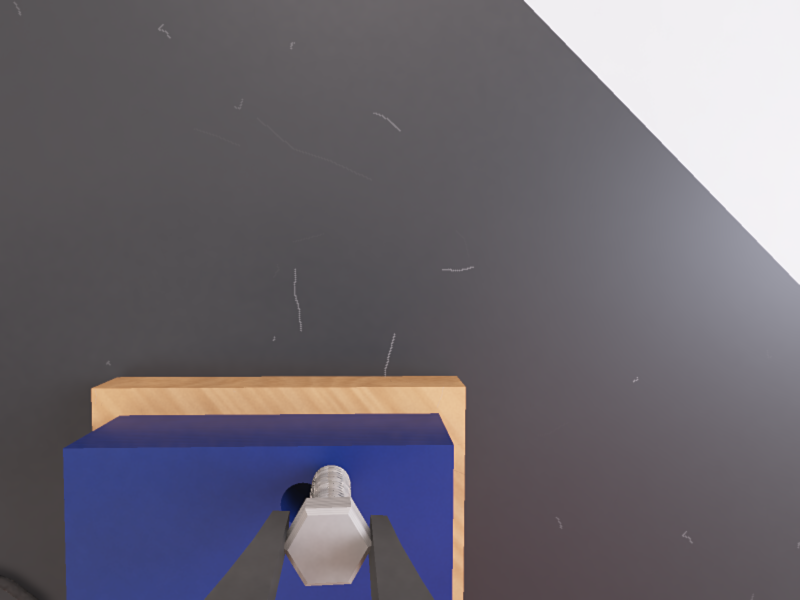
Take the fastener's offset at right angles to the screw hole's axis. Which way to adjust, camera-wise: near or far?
Far.
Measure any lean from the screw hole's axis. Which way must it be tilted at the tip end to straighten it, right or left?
right
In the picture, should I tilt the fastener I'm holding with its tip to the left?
No
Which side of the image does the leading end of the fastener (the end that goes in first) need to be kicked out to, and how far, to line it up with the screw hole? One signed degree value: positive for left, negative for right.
-2.6°
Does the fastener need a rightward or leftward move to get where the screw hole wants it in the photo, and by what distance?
Leftward, 5.9 mm
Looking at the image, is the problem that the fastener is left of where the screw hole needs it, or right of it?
It's right of it.
